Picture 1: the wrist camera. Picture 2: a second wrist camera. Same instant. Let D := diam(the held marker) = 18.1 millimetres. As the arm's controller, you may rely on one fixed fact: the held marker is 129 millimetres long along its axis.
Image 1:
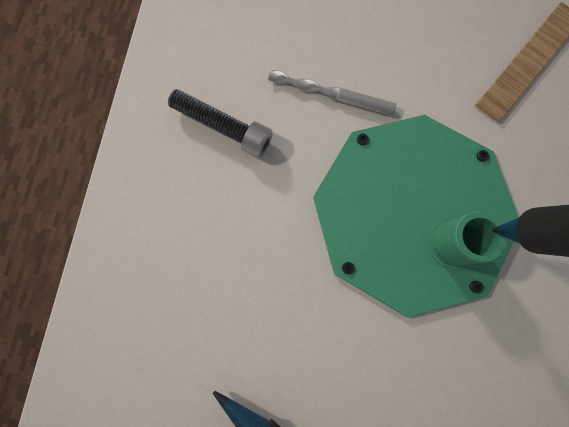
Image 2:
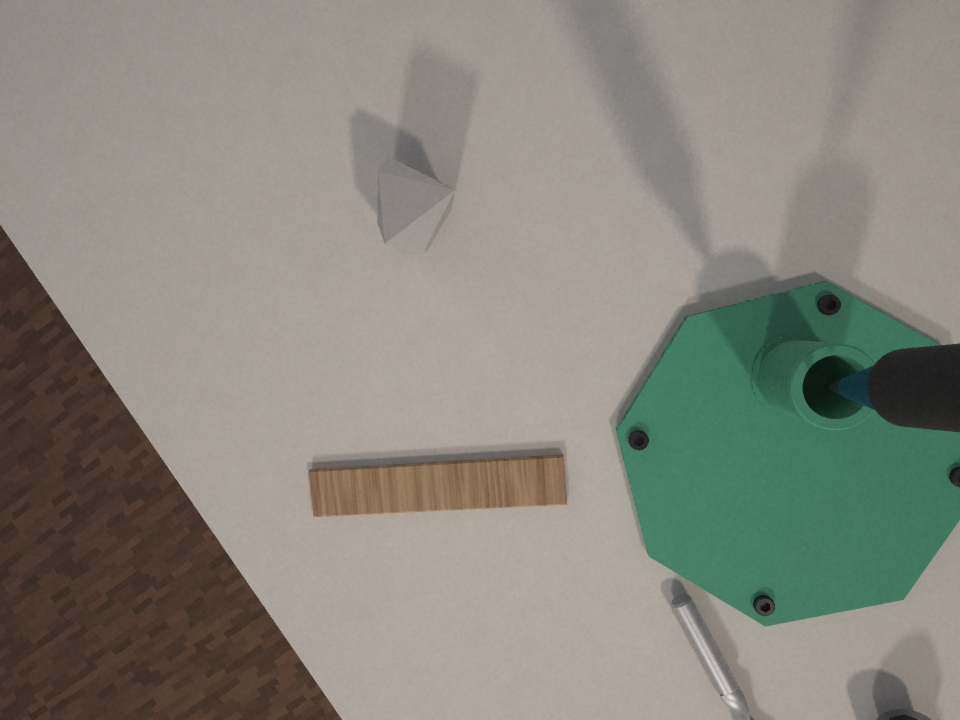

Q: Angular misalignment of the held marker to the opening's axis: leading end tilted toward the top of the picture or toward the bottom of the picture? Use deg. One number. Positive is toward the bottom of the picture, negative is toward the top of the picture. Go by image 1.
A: -8
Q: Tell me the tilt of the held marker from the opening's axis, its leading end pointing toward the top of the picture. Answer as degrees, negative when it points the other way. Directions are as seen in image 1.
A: 8
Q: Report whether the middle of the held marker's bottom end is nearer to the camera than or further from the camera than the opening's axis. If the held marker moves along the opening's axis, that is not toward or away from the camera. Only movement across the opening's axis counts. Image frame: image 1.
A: further
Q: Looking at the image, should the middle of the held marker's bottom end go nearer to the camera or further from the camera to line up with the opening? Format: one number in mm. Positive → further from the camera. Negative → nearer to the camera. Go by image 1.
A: -3.5
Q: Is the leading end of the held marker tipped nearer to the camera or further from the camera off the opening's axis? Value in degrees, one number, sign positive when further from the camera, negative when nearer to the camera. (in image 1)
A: 2
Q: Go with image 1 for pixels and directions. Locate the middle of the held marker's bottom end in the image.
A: (494, 230)
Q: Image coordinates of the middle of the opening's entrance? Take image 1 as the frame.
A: (481, 236)
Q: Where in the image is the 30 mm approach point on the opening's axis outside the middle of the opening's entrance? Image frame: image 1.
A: (518, 226)
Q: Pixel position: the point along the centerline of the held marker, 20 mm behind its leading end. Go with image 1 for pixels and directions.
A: (520, 230)
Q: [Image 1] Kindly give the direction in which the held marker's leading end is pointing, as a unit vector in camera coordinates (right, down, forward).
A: [0.01, 0.04, 1.00]
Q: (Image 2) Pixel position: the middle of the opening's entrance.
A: (836, 387)
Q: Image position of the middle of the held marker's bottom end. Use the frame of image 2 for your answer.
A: (831, 387)
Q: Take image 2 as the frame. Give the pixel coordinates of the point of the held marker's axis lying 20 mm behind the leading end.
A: (875, 387)
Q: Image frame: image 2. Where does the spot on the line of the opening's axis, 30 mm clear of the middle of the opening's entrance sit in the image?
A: (890, 400)
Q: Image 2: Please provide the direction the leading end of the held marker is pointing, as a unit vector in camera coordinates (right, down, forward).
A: [0.01, 0.04, 1.00]
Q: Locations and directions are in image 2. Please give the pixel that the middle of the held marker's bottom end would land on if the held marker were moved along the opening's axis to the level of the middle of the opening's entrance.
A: (822, 385)
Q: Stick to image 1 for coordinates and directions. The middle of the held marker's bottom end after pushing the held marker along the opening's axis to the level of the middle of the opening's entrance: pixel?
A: (487, 232)
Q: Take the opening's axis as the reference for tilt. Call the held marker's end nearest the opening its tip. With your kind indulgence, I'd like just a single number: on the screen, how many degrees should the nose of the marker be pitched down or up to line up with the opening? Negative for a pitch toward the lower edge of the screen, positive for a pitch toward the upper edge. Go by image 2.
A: +7°
